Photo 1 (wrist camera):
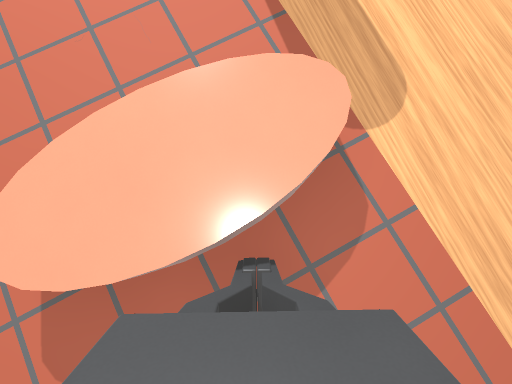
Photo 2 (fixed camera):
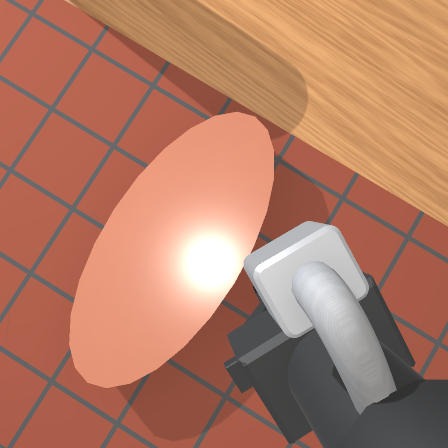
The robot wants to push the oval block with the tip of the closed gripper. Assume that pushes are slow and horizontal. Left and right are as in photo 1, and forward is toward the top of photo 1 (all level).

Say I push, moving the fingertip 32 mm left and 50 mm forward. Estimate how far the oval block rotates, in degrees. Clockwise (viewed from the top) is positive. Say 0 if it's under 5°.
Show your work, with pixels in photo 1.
The push goes from [256, 280] to [201, 189].
In photo 1, it goes mostly up.
The center of mass is at [184, 171]. Projected to the push's height, it's at [188, 174].
The push's line passes through the center of mass.
Pushing up, through the center of mass, slides it with almost no turn.
Answer: 0

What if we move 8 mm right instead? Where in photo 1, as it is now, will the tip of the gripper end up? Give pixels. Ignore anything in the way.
[272, 280]

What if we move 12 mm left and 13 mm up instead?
[231, 284]
